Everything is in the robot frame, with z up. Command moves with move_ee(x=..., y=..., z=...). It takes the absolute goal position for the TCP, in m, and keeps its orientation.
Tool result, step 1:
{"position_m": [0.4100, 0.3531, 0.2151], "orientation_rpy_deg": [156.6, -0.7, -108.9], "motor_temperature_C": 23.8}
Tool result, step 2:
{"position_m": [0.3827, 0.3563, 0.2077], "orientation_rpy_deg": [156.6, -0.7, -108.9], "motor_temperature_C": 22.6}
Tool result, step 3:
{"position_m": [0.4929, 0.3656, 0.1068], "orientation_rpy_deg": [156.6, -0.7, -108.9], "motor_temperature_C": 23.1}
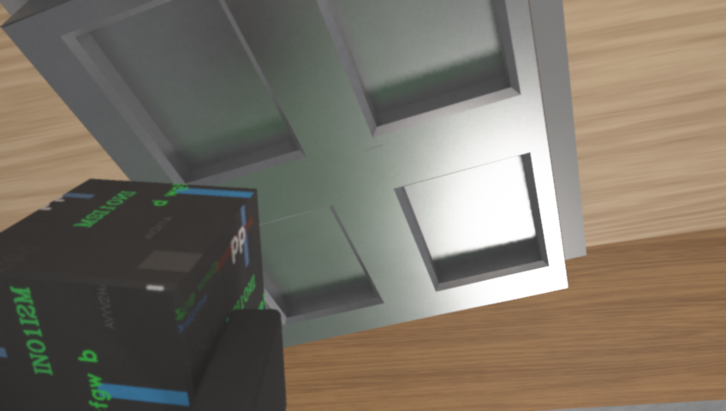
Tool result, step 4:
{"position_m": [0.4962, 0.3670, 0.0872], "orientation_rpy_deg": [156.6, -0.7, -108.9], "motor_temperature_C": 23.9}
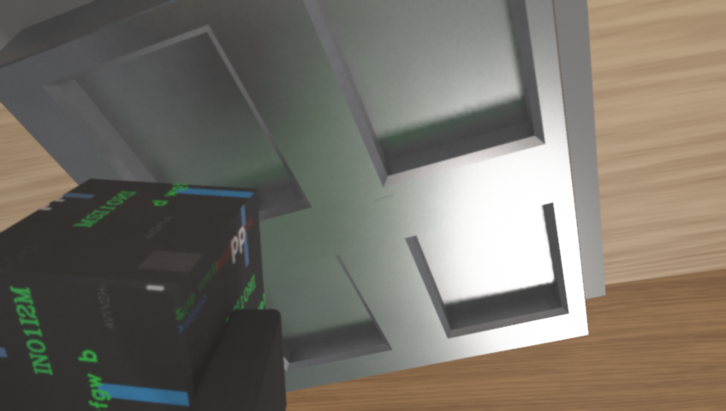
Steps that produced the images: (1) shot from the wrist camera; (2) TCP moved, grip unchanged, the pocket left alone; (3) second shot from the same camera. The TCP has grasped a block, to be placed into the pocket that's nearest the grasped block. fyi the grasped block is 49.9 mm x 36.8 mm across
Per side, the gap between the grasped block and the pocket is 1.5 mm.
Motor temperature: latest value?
23.9 C

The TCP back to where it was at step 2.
move_ee(x=0.3827, y=0.3563, z=0.2077)

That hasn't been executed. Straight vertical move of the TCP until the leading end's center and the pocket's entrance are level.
move_ee(x=0.4962, y=0.3670, z=0.0550)
